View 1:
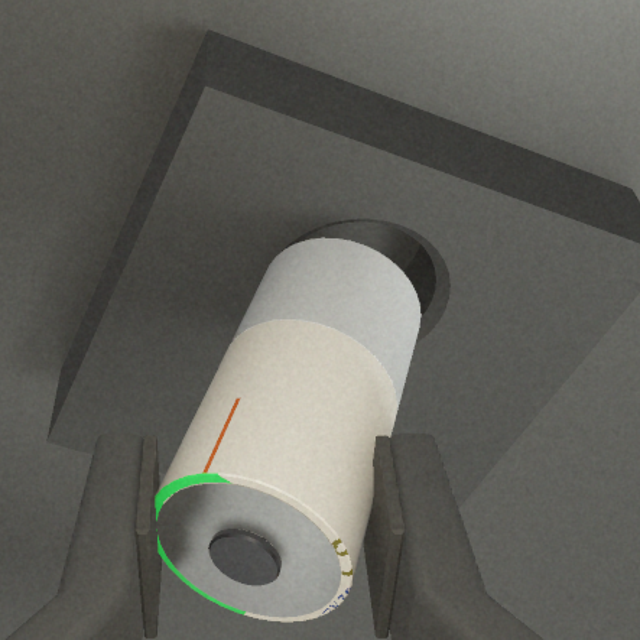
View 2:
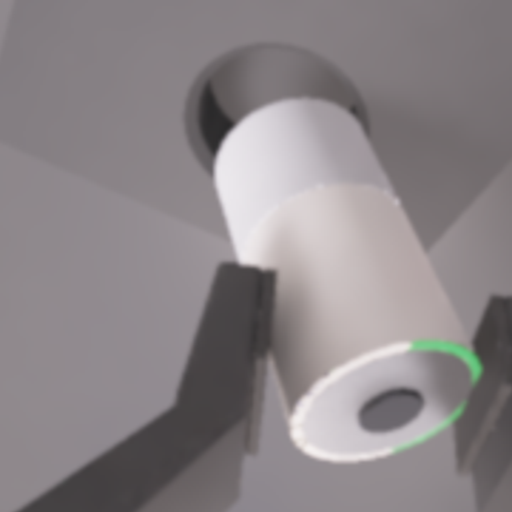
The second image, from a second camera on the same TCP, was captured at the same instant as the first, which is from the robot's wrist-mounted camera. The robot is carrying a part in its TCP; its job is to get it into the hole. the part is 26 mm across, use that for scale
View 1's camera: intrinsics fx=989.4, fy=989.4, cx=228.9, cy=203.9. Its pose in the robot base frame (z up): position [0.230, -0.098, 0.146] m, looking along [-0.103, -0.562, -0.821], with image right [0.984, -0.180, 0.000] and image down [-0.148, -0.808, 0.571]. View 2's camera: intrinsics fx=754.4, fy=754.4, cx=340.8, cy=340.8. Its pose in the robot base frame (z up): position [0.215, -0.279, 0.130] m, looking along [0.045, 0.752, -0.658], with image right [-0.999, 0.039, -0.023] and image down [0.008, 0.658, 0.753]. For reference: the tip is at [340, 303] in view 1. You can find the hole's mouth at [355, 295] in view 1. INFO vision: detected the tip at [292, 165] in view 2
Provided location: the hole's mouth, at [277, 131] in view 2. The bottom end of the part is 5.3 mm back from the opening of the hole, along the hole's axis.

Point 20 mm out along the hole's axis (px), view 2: [266, 205]
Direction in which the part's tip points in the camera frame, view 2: [-0.29, -0.76, 0.58]
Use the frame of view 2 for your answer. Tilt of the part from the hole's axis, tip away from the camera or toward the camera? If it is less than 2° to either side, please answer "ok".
ok
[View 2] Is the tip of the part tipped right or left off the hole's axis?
Left
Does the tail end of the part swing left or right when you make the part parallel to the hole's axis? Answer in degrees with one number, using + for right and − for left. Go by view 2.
-18
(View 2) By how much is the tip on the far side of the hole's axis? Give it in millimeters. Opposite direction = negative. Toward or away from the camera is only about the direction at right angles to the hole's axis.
2.6
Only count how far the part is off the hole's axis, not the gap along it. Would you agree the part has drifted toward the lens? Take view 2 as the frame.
No
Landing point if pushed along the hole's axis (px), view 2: [294, 146]
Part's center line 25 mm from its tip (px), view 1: [299, 410]
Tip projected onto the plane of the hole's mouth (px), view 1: [337, 282]
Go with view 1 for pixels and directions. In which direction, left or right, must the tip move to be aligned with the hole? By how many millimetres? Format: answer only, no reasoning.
Right, 2.7 mm
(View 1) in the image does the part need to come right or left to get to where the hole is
right
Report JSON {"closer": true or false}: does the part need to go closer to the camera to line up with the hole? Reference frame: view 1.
{"closer": false}
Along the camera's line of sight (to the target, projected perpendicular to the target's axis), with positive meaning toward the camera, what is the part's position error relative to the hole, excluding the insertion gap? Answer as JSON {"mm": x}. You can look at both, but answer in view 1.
{"mm": 3.2}
